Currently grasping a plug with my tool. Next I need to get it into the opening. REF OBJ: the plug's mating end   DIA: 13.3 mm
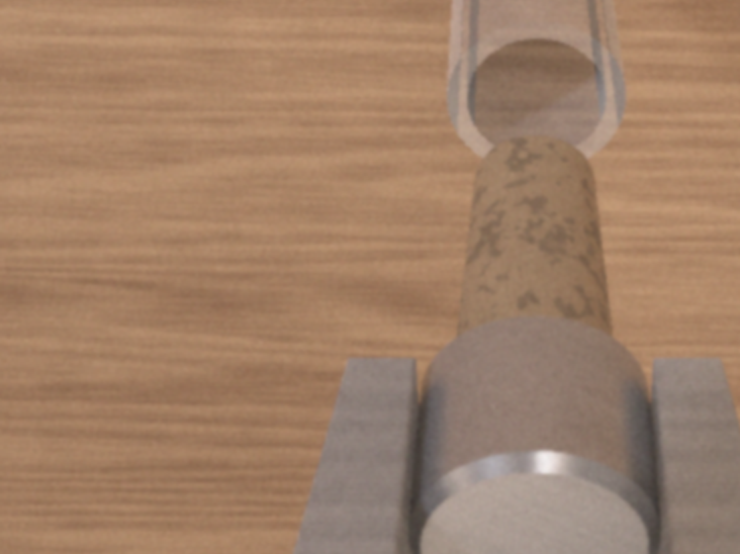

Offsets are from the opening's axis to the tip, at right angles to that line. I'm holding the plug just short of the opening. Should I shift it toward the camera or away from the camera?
I should shift it toward the camera.

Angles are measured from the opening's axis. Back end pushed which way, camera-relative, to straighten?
Toward the camera.

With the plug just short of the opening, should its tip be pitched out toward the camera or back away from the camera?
Back away from the camera

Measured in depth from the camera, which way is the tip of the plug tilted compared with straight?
Toward the camera
